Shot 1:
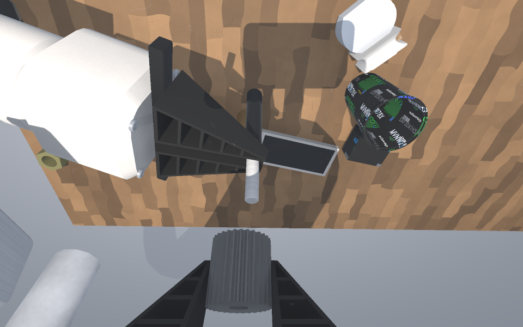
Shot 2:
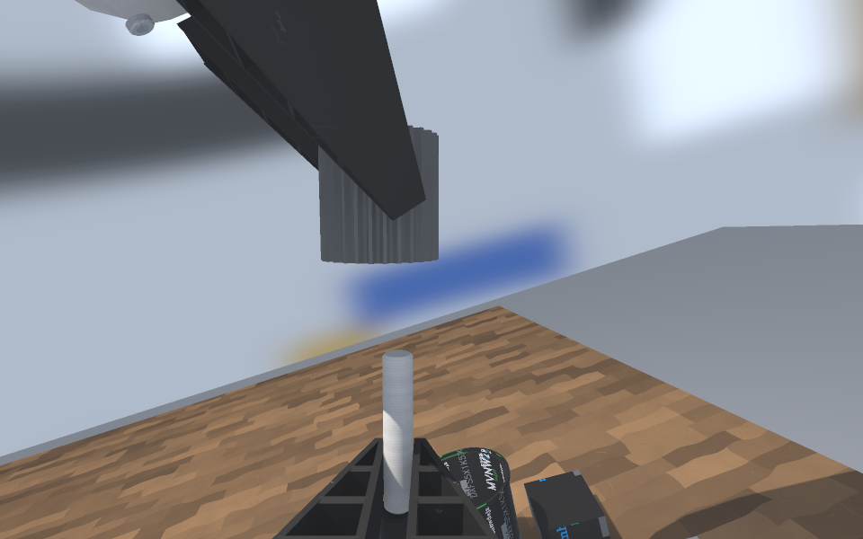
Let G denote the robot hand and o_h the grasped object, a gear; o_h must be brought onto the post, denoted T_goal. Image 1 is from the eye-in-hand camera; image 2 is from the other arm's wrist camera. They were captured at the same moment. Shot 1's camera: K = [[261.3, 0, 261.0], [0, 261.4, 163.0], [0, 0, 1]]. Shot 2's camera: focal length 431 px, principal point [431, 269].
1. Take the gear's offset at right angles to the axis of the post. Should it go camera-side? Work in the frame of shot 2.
No.
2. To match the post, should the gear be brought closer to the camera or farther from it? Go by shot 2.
Farther
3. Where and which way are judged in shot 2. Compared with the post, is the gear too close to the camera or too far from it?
Too close
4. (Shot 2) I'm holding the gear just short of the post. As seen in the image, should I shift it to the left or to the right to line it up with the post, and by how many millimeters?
To the right, 3 mm
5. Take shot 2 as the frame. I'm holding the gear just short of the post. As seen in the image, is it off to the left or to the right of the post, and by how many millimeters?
To the left, 3 mm
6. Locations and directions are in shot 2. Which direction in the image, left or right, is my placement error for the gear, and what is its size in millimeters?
Left, 3 mm
